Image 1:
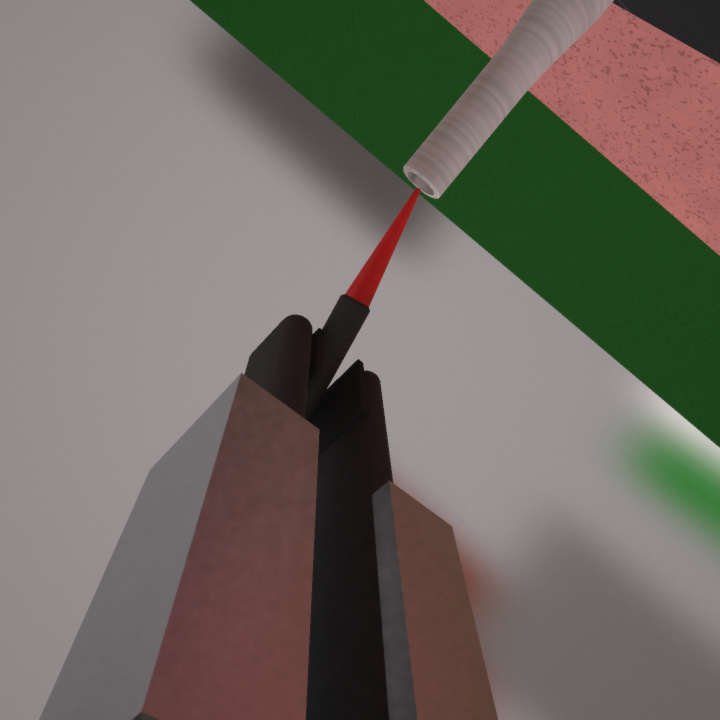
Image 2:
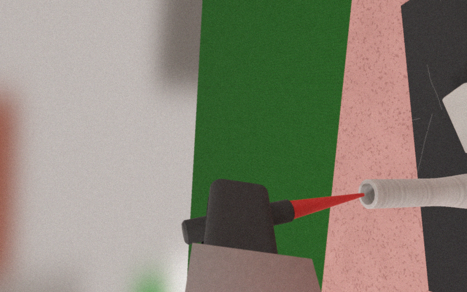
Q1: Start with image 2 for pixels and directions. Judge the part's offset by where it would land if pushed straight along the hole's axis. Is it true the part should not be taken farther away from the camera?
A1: Yes

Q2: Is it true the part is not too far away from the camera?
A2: No

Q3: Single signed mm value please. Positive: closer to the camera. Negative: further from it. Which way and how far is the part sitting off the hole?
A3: -1.0

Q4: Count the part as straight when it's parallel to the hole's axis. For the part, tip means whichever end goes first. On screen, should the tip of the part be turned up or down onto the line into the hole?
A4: down

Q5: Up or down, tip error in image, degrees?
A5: Up 9.1°

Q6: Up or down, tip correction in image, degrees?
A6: Down 9.1°

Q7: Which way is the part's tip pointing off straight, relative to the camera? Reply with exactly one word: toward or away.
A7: toward
